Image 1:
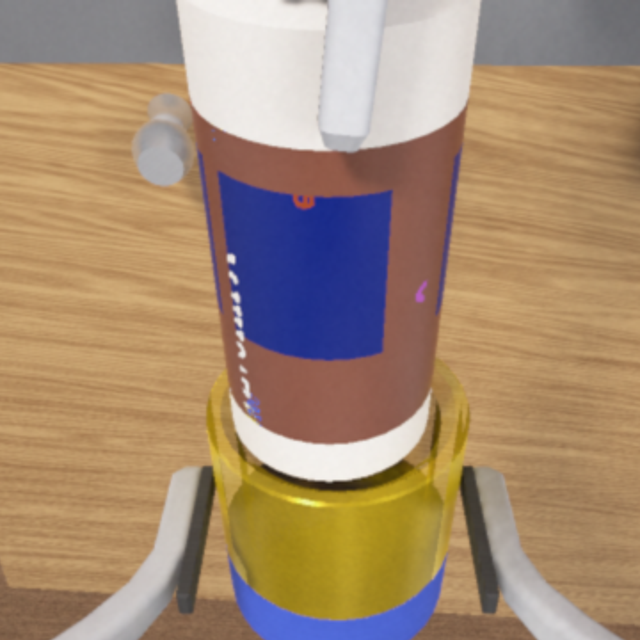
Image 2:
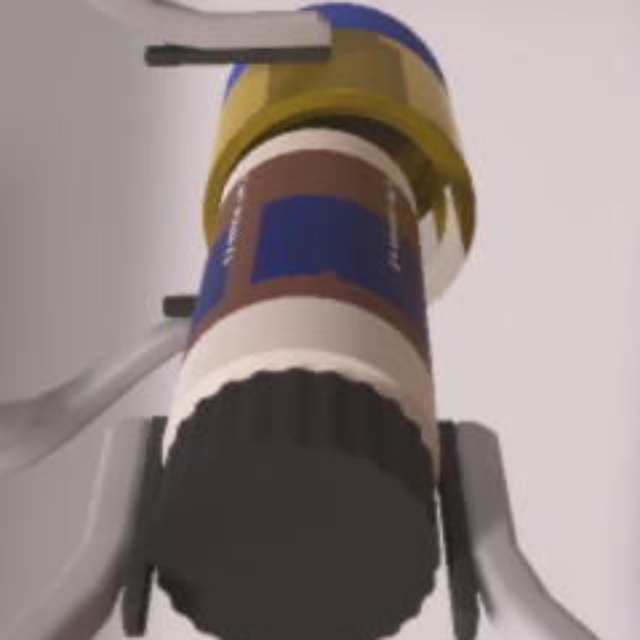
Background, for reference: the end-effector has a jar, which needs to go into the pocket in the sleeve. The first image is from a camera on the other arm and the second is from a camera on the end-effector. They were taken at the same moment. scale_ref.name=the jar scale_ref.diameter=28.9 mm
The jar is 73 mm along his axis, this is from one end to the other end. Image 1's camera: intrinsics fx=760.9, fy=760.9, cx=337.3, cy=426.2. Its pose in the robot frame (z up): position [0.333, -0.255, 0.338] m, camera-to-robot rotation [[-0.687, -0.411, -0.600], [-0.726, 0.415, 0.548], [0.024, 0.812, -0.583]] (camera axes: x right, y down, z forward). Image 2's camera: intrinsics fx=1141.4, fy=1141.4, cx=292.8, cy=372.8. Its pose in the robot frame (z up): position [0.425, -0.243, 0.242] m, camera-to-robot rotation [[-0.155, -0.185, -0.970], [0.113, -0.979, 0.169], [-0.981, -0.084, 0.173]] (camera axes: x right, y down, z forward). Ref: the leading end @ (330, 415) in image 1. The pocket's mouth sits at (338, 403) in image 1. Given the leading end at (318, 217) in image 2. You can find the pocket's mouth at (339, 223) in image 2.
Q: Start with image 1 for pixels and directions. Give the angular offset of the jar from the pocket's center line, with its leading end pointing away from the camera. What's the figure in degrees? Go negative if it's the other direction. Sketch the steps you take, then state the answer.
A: If it were straight, the jar would be seen about 46° from end-on
It's seen about 45° from end-on
Its rear end leans 46 - 45 = 1° towards the camera, so its leading end points away from the camera
Answer: 1
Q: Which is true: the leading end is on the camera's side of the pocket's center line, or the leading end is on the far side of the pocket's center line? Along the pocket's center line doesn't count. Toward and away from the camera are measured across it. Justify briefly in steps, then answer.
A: Image 1: leading end at (330, 415), pocket at (338, 403)
Image 2: leading end at (318, 217), pocket at (339, 223)
Let g be the gap along the axis, d the offset away from image 1's camera, and s the offset to the right in image 1
s ≈ -1.2 mm
In image 1 it looks -1.8 mm out along the axis: 0.73 g + 0.68 d = -1.8
In image 2 it looks -3.0 mm across the axis (right is positive): 1.0 d - 0.05 s = -3.0
Solving: g = 0.4 mm, d = -3.1 mm
Answer: camera's side
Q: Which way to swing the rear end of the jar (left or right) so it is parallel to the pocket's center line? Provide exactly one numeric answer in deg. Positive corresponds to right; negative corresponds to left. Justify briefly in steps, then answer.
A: Leading end at (330, 415)
30 mm back along its center line: (329, 242)
If it were straight, that would be at (329, 238)
The difference has a component of 0.1 px right
At about 8.14 px/mm, that's 0.1 / 8.14 = 0.0 mm
Its rear end leans asin(0.0 / 30) = 0° that way
Answer: 0
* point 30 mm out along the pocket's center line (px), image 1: (339, 229)
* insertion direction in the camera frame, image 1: [0.00, 0.71, 0.70]
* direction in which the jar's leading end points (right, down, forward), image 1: [0.00, 0.69, 0.72]
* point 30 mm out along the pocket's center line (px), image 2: (342, 328)
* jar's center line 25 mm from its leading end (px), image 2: (312, 302)
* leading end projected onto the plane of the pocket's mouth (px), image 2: (318, 216)
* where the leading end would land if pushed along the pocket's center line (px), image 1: (330, 417)
